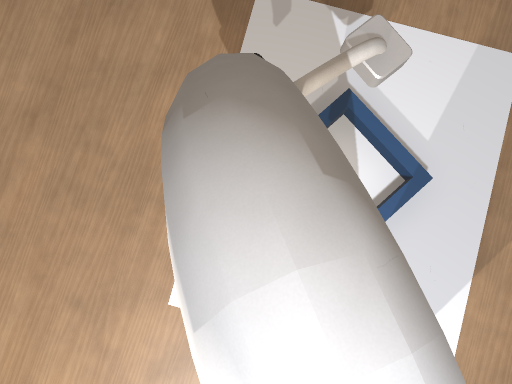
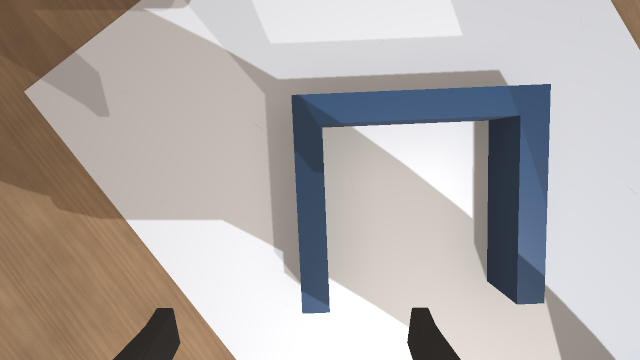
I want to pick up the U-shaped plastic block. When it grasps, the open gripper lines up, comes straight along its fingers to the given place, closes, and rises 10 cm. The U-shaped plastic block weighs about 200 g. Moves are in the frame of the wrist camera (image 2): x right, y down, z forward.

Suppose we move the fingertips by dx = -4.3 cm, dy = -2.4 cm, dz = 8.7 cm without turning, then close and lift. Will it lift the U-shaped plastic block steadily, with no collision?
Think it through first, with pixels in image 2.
Open fingertips: [172, 230] and [309, 230]
Their height above the table: 1.1 cm
Way in: a finger hits the U-shaped plastic block at [317, 265].
Answer: No.

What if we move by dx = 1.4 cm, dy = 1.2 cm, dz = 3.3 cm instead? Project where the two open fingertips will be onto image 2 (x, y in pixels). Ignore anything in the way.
[234, 318] and [417, 318]

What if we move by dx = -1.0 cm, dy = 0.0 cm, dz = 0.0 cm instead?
[152, 325] and [383, 325]

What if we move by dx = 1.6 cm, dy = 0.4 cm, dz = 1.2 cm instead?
[227, 322] and [438, 322]

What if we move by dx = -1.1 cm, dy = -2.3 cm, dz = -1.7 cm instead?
[122, 281] and [389, 280]

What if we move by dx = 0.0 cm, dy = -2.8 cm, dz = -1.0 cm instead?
[164, 263] and [416, 262]

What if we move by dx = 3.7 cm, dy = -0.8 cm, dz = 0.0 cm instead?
[269, 305] and [500, 305]
